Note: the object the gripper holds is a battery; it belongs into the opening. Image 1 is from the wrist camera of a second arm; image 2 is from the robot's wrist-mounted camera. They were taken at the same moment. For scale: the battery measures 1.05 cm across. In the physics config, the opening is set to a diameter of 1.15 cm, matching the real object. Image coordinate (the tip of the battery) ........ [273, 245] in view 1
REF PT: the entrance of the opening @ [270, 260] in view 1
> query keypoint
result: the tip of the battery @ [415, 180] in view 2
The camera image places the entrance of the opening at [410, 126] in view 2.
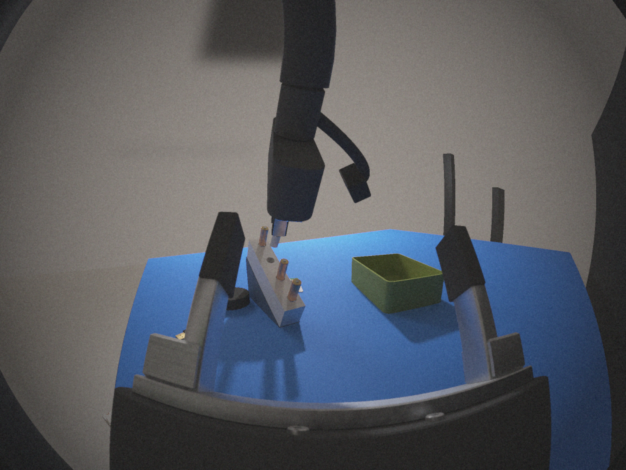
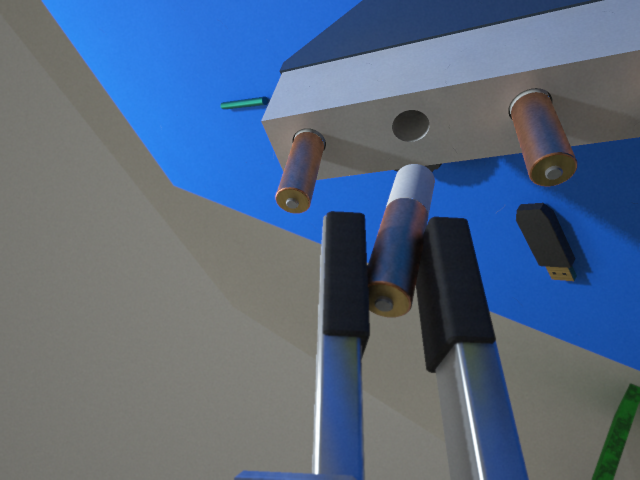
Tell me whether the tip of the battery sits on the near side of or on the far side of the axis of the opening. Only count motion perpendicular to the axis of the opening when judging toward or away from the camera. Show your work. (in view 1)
View 1: leading end at [273, 245], opening at [270, 260]
View 2: leading end at [415, 180], opening at [410, 126]
Let g be the gap along the axis, d the offset away from view 1's camera, and s the offset to the right in view 1
s ≈ 0.3 mm
In view 1 it looks 18.6 mm out along the axis: 0.75 g + 0.66 d = 18.6
In view 2 it looks 1.2 mm across the axis (right is positive): -0.93 d + 0.37 s = 1.2
Solving: g = 25.8 mm, d = -1.2 mm
Answer: Near side

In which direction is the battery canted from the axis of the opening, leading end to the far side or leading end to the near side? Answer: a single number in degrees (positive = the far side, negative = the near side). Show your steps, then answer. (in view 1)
Leading end at [273, 245]
10 mm back along its center line: [275, 239]
If it were straight, that would be at [274, 239]
The difference has a component of 0.8 px to the far side
At about 0.47 px/mm, that's 0.8 / 0.47 = 1.7 mm
Its rear end leans asin(1.7 / 10) = 10° that way, so its leading end points to the near side
Answer: -10

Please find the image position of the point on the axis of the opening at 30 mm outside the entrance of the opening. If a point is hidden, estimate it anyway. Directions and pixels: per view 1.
[274, 242]

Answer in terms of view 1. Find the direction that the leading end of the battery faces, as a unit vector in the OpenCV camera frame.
[-0.31, 0.88, 0.37]

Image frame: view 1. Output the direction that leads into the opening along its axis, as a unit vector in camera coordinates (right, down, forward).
[-0.25, 0.81, 0.53]

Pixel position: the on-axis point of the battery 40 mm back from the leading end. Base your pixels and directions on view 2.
[388, 286]

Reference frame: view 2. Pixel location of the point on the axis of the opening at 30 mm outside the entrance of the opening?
[410, 189]

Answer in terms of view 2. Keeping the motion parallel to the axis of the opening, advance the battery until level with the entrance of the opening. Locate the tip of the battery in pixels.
[414, 126]

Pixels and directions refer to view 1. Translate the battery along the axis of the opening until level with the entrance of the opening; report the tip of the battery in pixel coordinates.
[270, 260]
